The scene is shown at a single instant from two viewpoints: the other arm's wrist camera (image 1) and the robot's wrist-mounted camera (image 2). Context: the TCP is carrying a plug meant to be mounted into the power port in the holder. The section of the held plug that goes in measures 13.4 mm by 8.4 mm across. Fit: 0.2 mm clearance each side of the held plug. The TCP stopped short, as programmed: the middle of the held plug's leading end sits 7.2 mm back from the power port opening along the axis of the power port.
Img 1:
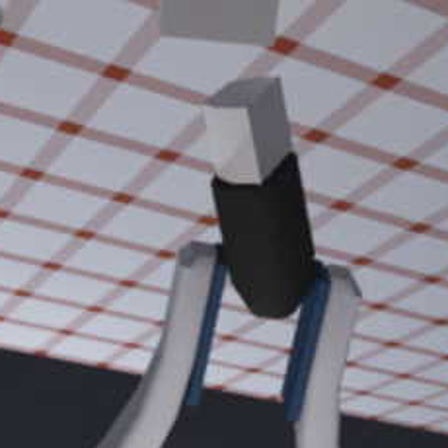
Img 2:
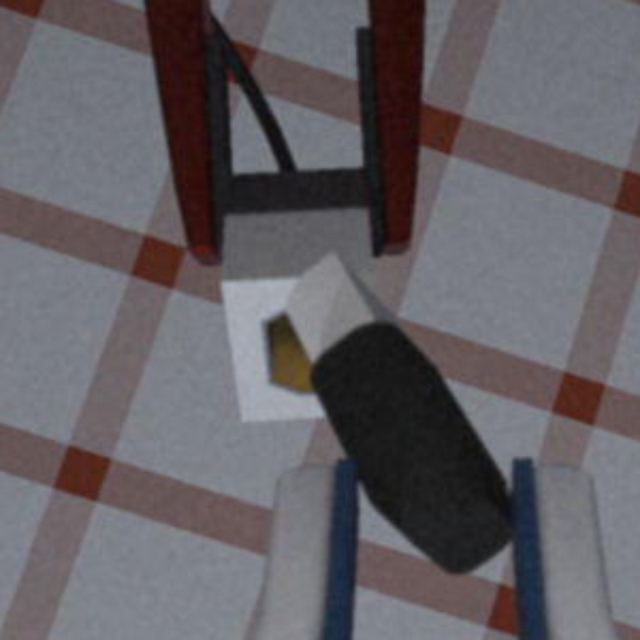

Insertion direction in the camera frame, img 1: [0.10, -0.98, -0.18]
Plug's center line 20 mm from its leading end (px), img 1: (262, 209)
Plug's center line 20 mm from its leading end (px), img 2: (400, 421)
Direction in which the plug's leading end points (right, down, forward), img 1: [-0.20, -0.96, -0.20]
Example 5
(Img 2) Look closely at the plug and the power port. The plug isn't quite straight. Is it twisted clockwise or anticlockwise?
anticlockwise
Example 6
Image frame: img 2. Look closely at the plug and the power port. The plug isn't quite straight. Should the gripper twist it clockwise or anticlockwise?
clockwise
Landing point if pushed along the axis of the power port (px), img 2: (333, 267)
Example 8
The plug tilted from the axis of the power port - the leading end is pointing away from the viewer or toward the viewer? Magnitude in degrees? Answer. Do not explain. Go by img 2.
0°
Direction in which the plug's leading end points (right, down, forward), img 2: [-0.38, -0.62, 0.68]
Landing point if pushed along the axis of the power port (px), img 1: (244, 46)
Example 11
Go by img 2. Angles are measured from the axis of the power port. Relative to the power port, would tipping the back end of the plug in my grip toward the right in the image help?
No
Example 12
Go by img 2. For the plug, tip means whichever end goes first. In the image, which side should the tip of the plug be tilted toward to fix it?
Right
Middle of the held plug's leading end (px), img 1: (239, 91)
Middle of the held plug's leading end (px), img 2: (335, 305)
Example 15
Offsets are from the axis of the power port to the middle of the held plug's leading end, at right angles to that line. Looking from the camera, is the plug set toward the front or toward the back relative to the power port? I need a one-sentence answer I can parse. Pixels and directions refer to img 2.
It is set toward the front.
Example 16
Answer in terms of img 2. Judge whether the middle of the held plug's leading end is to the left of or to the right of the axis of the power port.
Right
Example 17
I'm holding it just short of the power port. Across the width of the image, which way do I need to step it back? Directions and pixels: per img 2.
To the left.
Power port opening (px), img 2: (304, 351)
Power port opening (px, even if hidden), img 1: (210, 27)
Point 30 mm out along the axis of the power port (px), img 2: (308, 536)
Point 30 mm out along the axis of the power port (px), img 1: (191, 195)
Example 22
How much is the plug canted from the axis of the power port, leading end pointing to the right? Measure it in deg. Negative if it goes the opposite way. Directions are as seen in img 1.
-17
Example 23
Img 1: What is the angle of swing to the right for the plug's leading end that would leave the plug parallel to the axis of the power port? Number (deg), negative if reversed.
+17
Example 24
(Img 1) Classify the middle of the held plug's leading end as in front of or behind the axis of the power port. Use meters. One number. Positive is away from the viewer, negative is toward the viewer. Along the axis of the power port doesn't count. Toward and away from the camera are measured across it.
-0.0121
